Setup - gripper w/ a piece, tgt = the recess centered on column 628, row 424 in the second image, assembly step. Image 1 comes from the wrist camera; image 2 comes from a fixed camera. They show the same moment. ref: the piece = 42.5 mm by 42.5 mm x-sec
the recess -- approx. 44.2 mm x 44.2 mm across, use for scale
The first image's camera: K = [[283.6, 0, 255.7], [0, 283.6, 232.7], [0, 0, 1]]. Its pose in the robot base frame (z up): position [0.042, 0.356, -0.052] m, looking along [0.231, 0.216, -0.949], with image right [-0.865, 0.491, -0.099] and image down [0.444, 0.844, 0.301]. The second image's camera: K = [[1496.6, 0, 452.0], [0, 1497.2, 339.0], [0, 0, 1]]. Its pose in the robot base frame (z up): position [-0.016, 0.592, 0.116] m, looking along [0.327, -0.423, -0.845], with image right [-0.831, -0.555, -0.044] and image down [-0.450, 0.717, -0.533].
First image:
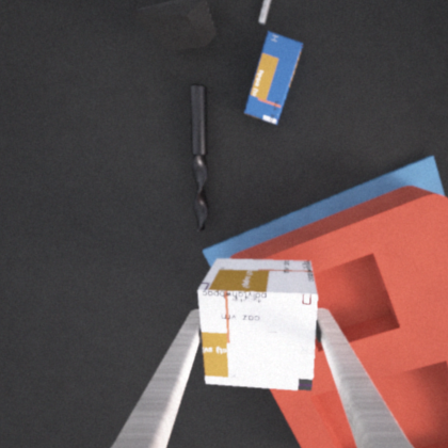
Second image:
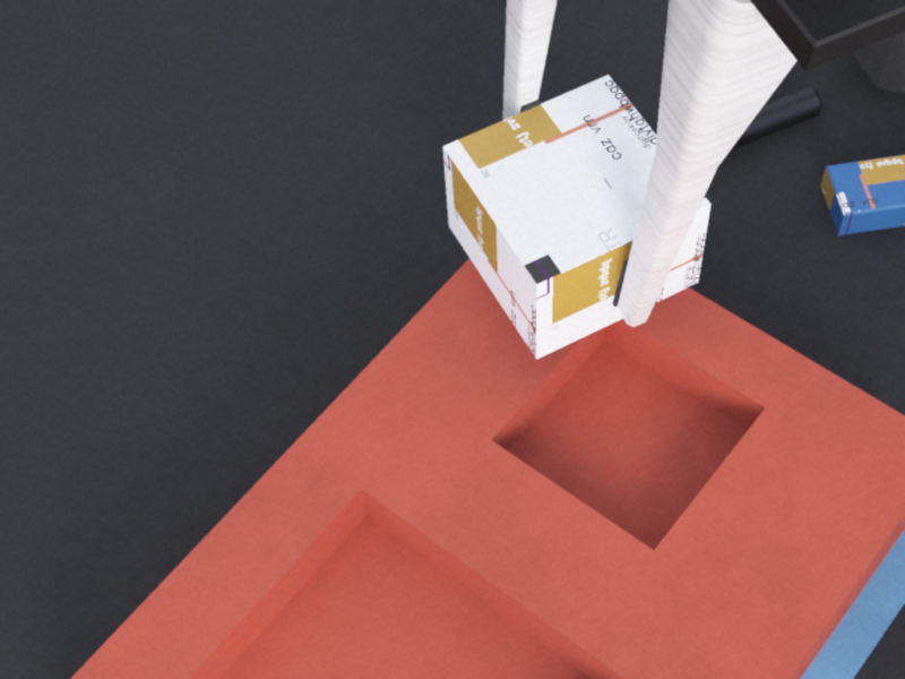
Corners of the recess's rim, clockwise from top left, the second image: (606, 309), (765, 407), (653, 550), (491, 440)
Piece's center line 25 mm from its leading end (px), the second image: (573, 187)
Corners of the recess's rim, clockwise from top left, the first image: (286, 283), (373, 252), (400, 327), (318, 352)

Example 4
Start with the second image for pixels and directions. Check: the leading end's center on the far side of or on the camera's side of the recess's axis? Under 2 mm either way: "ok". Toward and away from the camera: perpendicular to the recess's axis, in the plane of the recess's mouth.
Far side
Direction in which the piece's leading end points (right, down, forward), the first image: [0.10, -0.30, 0.95]

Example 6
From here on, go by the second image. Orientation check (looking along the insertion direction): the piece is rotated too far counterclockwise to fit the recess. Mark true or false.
False

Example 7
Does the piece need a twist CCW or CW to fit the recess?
It needs a 24° twist CCW.
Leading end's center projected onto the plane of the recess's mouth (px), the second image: (570, 282)
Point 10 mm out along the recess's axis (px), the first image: (348, 317)
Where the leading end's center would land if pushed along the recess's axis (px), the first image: (265, 289)
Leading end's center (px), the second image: (571, 254)
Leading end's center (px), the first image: (263, 301)
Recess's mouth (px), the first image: (343, 305)
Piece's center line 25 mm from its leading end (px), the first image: (258, 334)
